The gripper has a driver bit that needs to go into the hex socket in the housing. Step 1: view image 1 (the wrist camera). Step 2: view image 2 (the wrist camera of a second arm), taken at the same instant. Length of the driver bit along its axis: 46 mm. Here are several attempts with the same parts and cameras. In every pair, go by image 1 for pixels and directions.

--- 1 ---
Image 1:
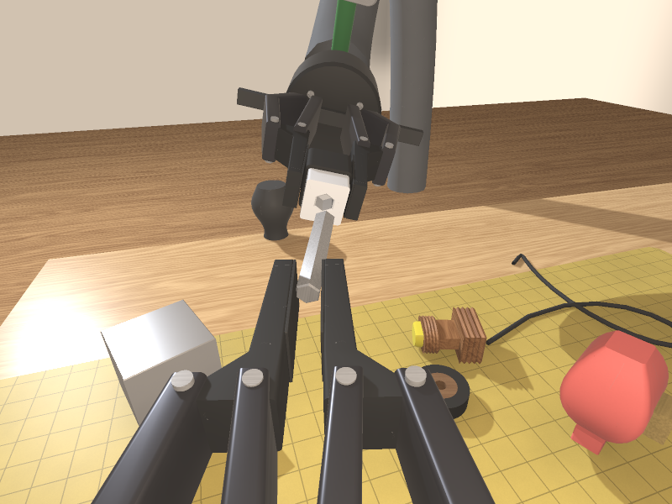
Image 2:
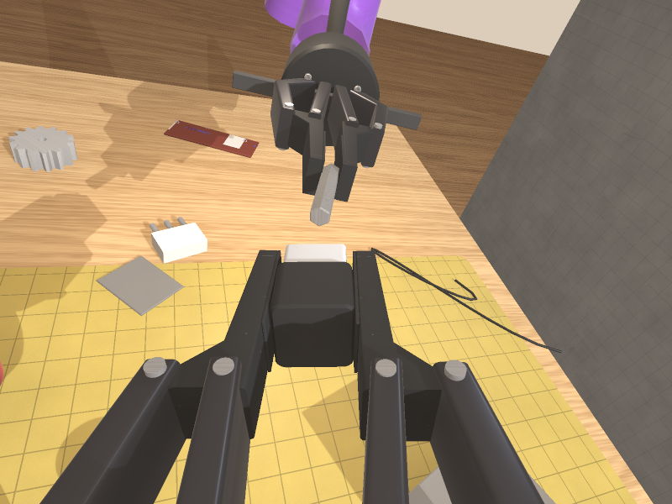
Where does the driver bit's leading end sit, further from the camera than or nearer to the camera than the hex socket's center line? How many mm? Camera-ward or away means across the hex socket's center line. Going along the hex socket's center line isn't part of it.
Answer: Nearer, 7.2 mm
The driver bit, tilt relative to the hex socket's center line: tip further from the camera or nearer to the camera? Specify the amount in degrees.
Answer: Further, 0.8°
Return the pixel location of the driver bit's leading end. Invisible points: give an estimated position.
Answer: (324, 219)
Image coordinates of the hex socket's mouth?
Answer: (324, 203)

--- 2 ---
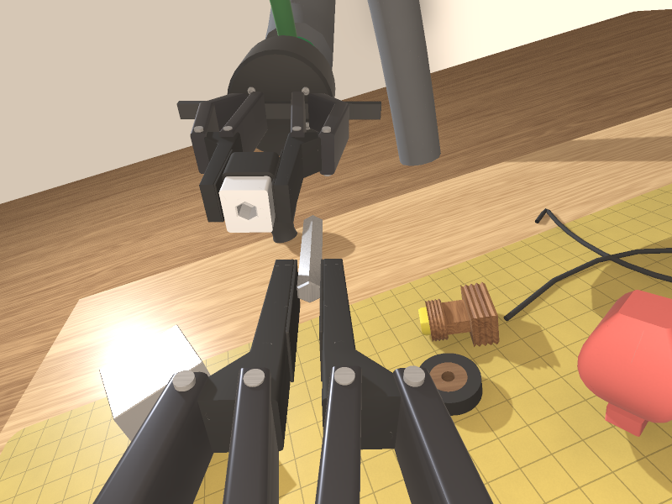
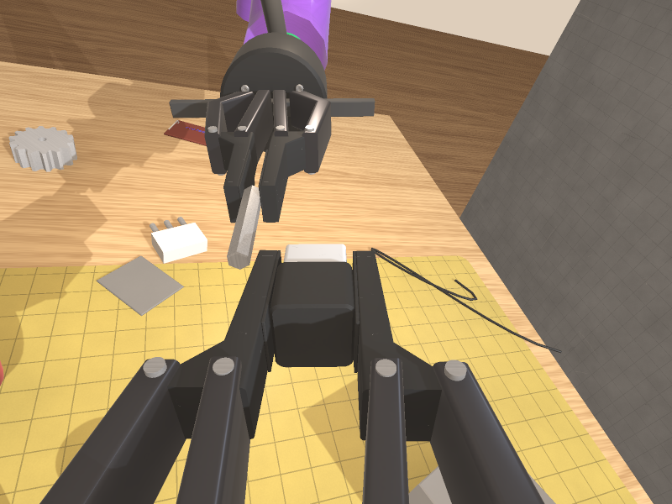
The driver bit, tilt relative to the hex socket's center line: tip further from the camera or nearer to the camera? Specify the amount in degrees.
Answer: Further, 6.9°
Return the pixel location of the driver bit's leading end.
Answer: (313, 223)
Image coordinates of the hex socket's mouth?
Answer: (246, 212)

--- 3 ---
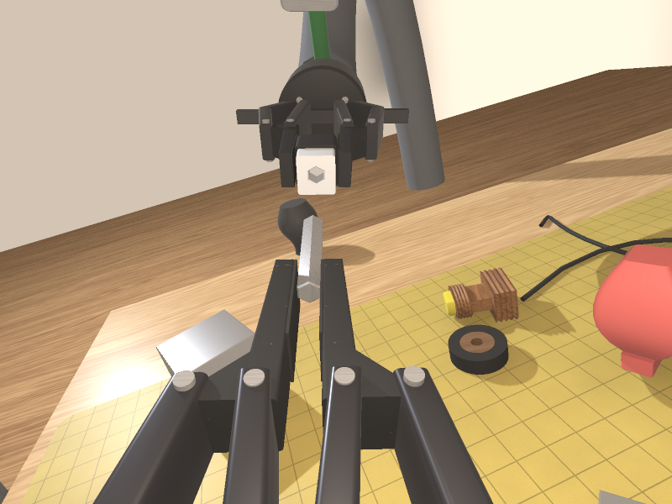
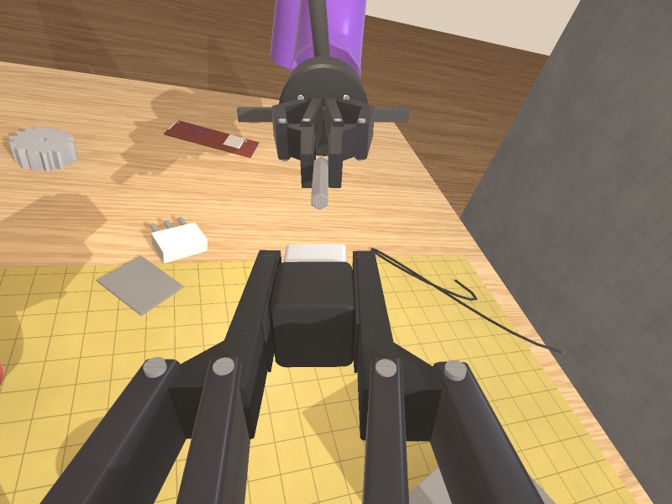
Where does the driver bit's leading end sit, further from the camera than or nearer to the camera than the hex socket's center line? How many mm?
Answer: 0.0 mm
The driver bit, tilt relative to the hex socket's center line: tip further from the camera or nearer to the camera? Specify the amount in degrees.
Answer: 0.0°
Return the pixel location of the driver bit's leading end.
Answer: (313, 223)
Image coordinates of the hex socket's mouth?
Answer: (316, 175)

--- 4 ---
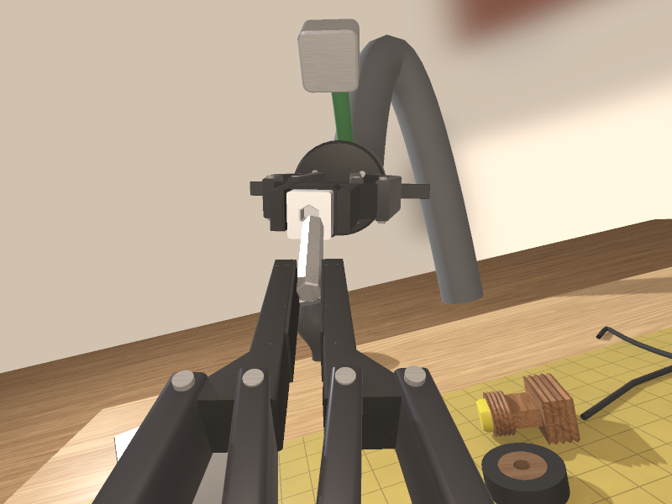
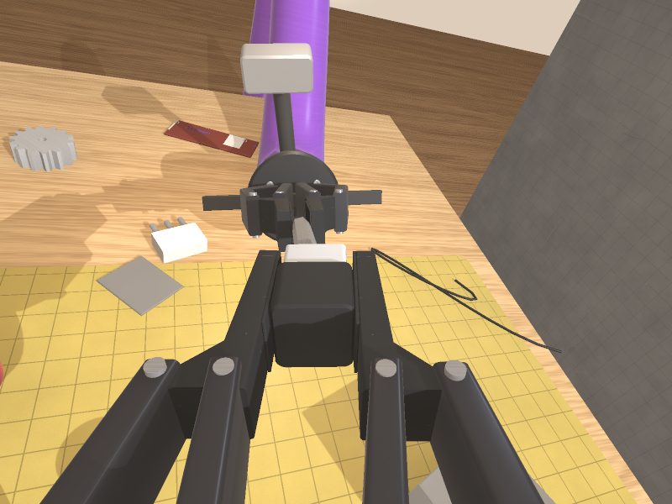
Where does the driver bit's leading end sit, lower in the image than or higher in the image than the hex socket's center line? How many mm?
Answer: Lower, 0.9 mm
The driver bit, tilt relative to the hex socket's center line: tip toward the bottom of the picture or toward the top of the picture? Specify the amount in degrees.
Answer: Up, 18.7°
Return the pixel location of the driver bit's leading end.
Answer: (313, 223)
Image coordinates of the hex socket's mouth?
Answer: (308, 215)

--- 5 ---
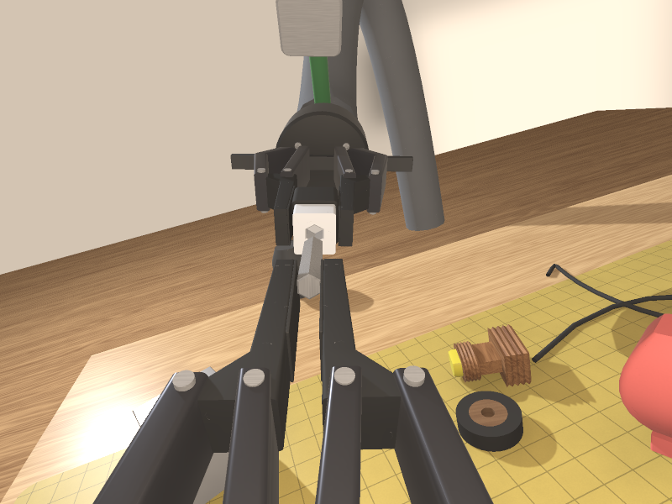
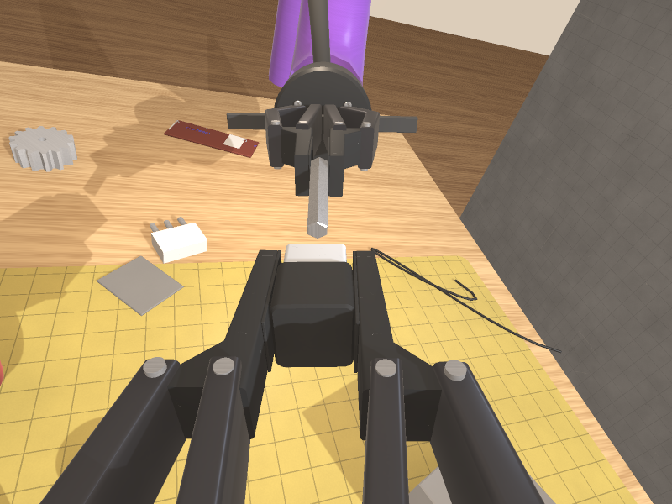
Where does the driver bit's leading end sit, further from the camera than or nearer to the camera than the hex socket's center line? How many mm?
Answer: Nearer, 4.1 mm
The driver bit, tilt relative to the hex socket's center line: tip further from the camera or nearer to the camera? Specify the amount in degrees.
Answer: Further, 10.9°
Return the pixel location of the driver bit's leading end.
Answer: (313, 245)
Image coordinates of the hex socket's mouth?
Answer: (314, 234)
